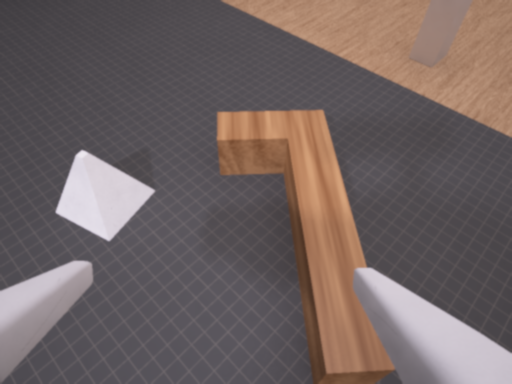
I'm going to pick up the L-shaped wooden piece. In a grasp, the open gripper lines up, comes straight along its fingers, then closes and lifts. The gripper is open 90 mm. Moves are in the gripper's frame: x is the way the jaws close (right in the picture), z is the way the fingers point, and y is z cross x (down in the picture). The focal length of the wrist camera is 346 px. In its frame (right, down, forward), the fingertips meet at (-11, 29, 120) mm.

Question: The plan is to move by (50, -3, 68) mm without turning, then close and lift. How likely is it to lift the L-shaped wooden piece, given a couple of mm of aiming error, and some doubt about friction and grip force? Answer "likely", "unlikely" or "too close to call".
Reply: too close to call

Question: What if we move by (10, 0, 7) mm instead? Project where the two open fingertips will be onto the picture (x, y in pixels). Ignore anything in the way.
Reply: (129, 264) and (376, 270)

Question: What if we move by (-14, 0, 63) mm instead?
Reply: (120, 220) and (292, 224)

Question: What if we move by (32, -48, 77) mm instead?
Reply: (213, 129) and (380, 133)

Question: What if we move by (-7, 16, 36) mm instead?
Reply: (117, 271) and (314, 276)

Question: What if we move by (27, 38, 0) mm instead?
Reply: (174, 371) and (419, 377)

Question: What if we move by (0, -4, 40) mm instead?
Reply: (132, 226) and (330, 231)

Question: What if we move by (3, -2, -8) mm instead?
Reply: (89, 277) and (370, 284)

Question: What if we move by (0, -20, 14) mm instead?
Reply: (106, 205) and (347, 211)
